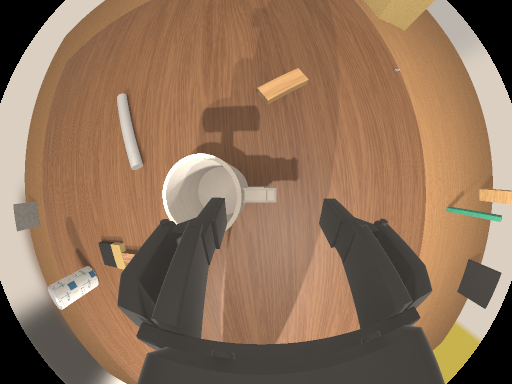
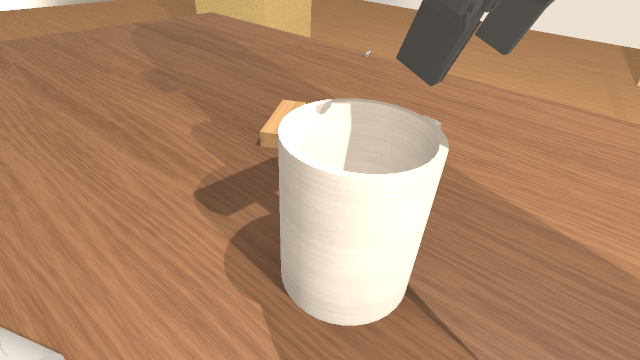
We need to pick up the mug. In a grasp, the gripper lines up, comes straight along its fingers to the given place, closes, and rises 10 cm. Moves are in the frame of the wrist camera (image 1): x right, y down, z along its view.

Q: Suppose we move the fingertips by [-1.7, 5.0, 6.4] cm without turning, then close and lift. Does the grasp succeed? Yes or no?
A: No

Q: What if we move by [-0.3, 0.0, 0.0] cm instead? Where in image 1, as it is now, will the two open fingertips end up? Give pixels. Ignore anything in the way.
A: [221, 211] and [316, 211]

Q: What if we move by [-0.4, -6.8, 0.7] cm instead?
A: [225, 114] and [308, 115]
